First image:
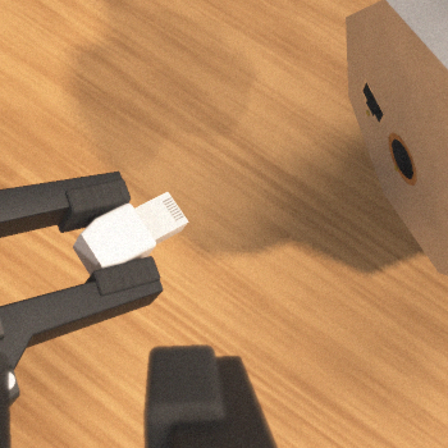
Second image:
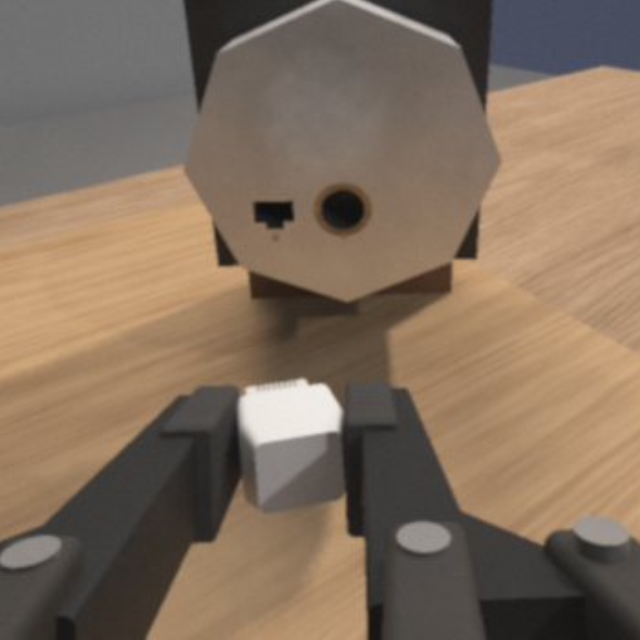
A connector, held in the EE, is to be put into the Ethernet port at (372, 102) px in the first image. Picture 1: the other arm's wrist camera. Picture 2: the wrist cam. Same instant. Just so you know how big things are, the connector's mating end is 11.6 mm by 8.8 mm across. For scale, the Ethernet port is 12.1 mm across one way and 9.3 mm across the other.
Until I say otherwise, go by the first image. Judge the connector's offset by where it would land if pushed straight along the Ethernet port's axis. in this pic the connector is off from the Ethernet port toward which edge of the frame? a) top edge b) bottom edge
b
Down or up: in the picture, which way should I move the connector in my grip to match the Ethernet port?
up
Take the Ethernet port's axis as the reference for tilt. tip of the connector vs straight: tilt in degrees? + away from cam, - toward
+26.3°
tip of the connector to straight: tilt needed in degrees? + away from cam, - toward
-26.3°
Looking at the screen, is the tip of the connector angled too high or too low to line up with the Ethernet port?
Too high
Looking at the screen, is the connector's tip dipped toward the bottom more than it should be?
No
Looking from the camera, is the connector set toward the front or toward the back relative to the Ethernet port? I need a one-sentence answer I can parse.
It is set toward the back.
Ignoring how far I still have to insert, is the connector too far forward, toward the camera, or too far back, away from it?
It's too far back.
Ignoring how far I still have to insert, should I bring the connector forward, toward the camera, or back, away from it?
I should bring it forward.
